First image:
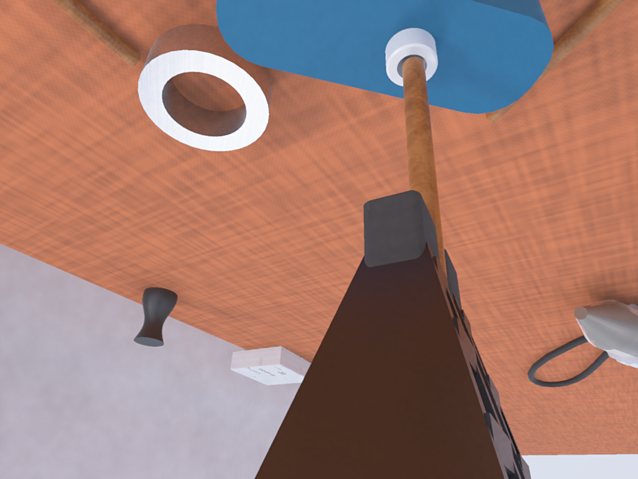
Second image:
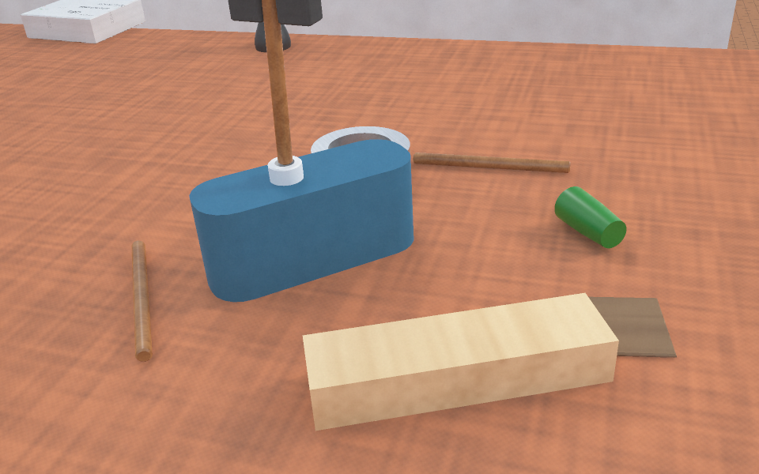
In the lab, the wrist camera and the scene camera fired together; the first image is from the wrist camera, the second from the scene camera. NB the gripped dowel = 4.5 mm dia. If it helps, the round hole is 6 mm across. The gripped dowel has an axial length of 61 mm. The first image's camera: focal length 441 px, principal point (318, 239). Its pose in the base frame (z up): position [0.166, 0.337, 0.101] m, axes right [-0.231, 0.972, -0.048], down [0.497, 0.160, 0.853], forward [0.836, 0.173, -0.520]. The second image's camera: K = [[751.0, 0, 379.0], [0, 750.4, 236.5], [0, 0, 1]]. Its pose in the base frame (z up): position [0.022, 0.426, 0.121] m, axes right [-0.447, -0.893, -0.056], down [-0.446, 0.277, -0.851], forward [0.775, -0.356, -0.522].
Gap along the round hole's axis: 0.2 mm
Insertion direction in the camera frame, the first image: [0.05, -0.85, 0.52]
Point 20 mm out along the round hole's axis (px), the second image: (276, 99)
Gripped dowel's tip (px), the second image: (285, 162)
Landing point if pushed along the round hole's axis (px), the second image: (285, 163)
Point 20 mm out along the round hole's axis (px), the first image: (418, 139)
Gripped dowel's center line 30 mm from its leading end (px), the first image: (422, 177)
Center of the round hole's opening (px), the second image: (284, 162)

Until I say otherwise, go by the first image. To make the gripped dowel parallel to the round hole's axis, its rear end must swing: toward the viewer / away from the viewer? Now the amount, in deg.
Away, 2°

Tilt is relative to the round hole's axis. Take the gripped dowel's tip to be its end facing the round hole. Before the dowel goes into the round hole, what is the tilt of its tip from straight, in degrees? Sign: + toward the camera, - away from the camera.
-2°
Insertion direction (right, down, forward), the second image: [0.06, 0.85, 0.52]

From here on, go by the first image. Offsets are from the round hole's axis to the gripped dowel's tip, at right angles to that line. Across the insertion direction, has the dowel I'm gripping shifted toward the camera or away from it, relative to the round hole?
It has shifted toward the camera.
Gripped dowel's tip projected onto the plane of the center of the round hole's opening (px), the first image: (413, 64)
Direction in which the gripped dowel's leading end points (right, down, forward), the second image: [0.02, 0.84, 0.54]
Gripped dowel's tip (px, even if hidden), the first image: (413, 65)
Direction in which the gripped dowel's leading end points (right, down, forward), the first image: [0.07, -0.83, 0.55]
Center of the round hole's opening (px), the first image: (411, 67)
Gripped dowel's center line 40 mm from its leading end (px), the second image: (272, 29)

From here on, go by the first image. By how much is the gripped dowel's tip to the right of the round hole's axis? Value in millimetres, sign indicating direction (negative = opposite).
0.3

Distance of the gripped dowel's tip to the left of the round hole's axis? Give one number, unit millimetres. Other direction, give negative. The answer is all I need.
-0.3

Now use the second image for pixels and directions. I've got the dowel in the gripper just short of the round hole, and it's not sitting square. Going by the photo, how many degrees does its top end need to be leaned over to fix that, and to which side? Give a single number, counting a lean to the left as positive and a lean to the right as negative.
2°
